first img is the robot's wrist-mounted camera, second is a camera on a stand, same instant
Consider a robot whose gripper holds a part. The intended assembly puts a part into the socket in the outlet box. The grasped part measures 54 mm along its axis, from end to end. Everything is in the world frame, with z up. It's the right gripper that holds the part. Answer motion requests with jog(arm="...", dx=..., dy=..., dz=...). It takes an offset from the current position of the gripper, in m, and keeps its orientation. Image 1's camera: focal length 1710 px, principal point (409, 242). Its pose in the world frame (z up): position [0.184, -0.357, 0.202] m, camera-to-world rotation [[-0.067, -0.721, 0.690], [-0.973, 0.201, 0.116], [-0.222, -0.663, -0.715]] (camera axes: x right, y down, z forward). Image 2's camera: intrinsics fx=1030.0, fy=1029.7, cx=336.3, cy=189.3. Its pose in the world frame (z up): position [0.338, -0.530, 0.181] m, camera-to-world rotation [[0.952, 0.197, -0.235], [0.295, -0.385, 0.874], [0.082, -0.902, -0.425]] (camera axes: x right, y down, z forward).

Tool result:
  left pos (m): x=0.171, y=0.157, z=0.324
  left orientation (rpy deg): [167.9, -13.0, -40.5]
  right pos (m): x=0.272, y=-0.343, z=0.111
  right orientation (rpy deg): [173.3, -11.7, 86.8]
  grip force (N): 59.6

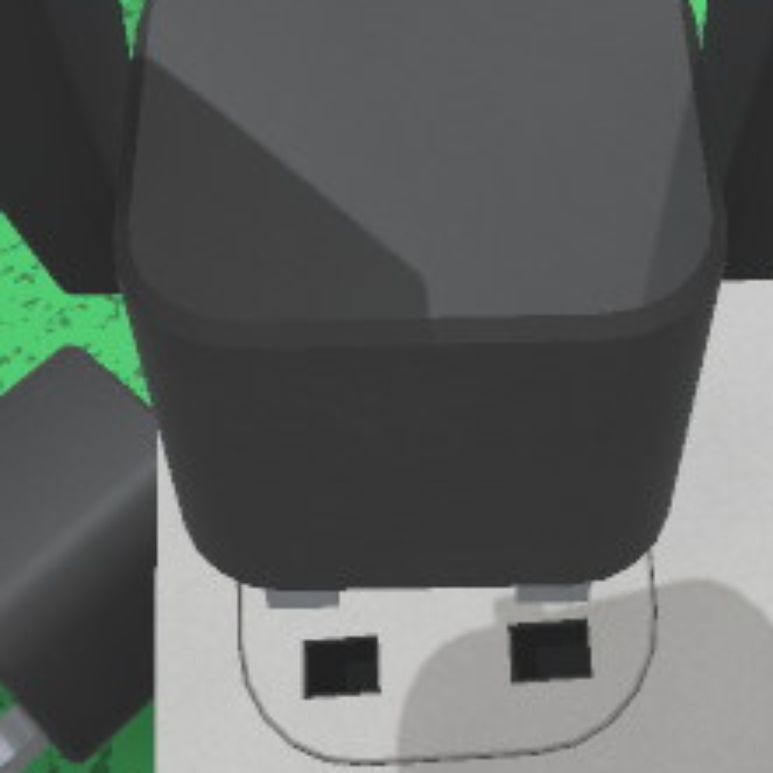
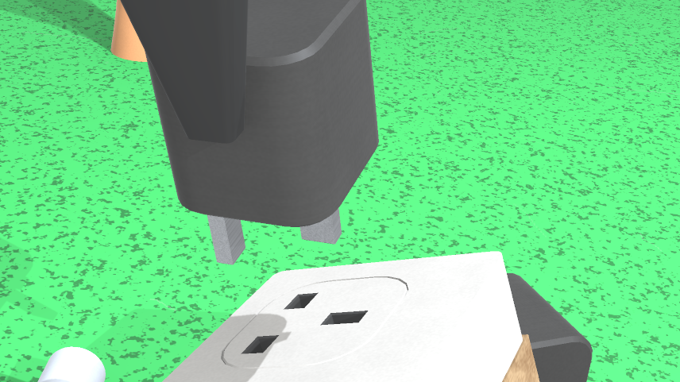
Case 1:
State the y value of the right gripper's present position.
-0.343 m
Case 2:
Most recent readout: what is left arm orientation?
[167.9, -13.0, -40.5]
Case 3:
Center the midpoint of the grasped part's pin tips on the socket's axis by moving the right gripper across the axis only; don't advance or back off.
jog(arm="right", dx=-0.002, dy=0.004, dz=-0.001)
